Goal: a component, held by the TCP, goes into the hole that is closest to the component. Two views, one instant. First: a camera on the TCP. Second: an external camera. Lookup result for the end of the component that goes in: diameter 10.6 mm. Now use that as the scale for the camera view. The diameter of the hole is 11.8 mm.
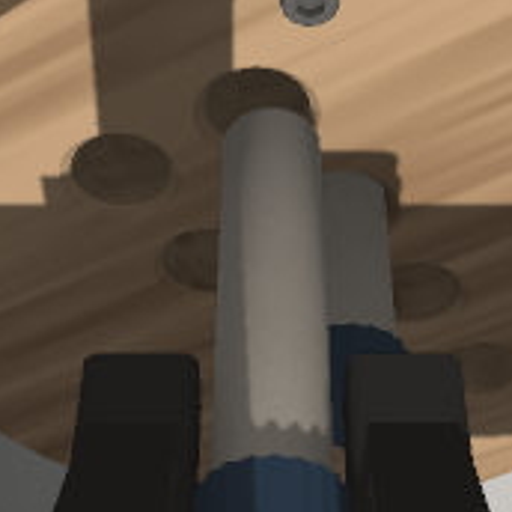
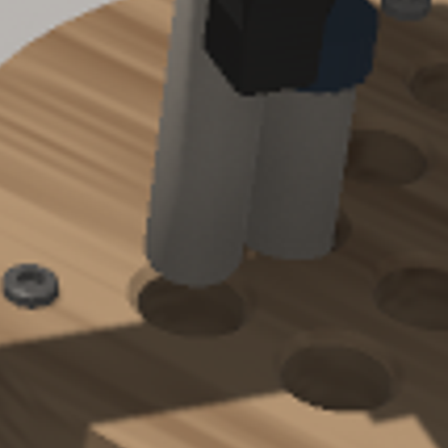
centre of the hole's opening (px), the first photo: (257, 114)
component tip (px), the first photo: (271, 139)
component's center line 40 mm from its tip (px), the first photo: (271, 460)
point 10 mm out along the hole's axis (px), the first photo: (256, 179)
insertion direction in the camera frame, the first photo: [0.00, -0.66, 0.75]
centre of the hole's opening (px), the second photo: (192, 296)
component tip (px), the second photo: (191, 259)
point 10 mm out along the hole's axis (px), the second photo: (202, 221)
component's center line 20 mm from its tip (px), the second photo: (212, 106)
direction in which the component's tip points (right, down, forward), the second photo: [-0.10, 0.85, 0.52]
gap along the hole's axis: 3.8 mm
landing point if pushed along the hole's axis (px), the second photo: (188, 287)
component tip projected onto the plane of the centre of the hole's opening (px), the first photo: (271, 116)
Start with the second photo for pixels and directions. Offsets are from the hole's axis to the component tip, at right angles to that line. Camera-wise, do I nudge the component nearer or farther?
nearer
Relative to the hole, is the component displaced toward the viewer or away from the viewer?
Away from the viewer
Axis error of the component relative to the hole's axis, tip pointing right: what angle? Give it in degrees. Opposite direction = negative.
0
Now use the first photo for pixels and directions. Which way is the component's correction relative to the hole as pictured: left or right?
Left
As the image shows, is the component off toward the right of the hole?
Yes
